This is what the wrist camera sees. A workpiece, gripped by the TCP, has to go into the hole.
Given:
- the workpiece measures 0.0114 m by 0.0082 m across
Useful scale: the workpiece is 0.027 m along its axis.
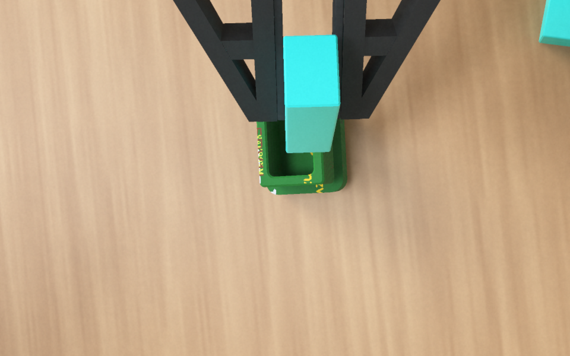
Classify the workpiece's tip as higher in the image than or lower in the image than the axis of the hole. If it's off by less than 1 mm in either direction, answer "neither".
Higher
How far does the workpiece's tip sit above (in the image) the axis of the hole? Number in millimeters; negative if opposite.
3.4
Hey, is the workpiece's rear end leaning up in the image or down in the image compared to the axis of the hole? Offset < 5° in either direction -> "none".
Up
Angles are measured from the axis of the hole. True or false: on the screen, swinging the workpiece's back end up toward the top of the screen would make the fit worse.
True
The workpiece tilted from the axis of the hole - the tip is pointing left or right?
Left
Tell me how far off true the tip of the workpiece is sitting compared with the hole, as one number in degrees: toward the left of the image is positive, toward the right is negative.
13°
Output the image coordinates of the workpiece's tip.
(307, 123)
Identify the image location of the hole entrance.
(289, 145)
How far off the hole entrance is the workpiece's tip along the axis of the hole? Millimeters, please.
Hard to tell when looking along the axis: probably 10 to 27 mm. A look from the side would settle it.
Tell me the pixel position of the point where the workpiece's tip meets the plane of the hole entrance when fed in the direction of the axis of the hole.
(324, 128)
